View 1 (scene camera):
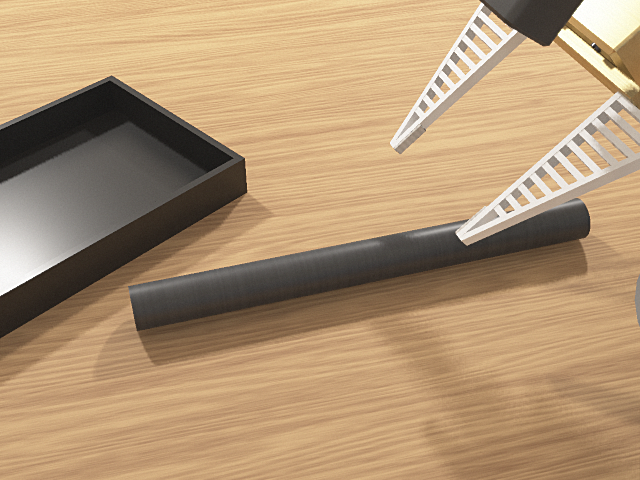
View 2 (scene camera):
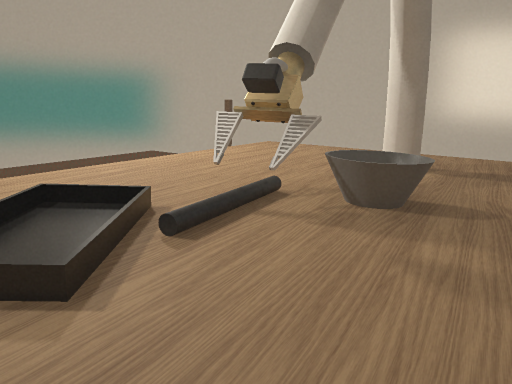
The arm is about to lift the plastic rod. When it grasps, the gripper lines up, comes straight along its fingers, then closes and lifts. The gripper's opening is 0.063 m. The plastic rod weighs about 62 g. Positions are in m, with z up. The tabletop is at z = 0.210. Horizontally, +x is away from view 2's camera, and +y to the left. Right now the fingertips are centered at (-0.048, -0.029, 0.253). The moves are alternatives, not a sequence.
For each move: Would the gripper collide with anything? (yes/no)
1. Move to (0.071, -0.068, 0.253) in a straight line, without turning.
no
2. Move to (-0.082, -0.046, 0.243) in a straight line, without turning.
no
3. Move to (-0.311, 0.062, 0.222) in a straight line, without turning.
yes
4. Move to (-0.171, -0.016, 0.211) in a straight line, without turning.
yes
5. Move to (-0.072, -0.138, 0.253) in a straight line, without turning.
yes
